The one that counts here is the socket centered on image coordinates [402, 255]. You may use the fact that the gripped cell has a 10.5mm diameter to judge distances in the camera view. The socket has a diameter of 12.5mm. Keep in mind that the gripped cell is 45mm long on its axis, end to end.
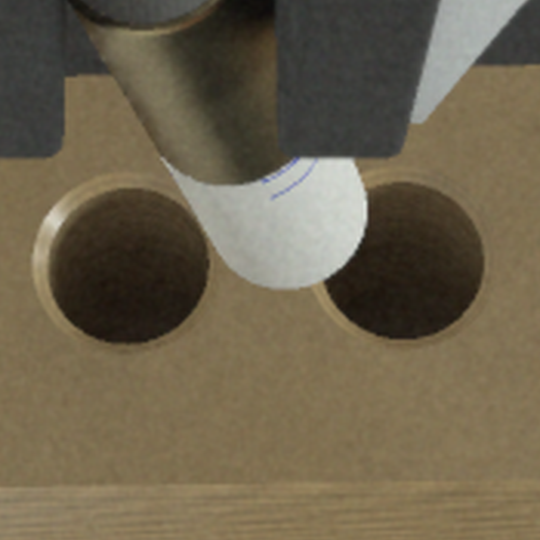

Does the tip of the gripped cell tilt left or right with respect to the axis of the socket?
right
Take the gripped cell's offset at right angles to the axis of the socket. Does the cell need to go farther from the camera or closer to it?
Farther from the camera, by 6 mm.
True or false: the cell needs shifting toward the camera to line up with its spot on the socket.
False
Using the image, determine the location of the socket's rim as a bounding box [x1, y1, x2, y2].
[320, 178, 484, 335]
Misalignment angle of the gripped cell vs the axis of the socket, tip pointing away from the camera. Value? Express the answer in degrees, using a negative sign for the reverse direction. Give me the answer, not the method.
-0.8
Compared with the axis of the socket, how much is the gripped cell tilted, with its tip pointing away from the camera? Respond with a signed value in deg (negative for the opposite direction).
-0.8
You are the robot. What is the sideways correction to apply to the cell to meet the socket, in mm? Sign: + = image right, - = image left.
+8 mm
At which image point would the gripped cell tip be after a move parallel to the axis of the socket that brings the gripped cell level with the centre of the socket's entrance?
(298, 328)
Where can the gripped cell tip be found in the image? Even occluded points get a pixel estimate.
(288, 214)
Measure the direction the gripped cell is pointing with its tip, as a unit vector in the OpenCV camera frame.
[0.20, 0.41, 0.89]
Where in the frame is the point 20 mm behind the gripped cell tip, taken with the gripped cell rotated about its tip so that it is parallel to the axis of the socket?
(279, 108)
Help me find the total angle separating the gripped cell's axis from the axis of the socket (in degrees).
7.7°
